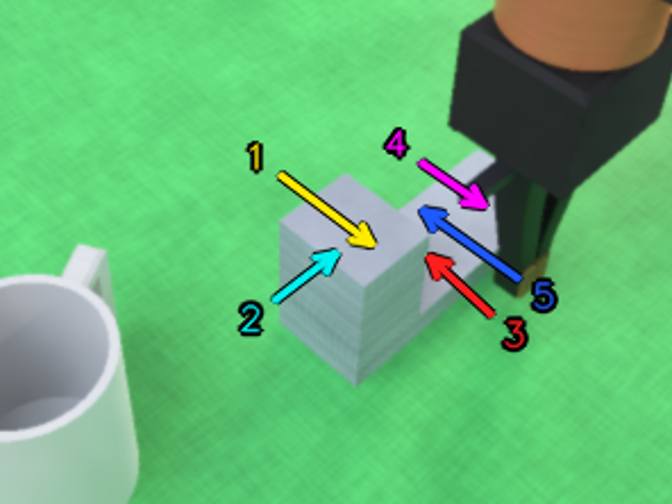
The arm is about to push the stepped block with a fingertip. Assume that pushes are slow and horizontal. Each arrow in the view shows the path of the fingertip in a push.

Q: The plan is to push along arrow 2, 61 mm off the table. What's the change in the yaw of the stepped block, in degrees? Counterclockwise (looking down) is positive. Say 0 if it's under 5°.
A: 0
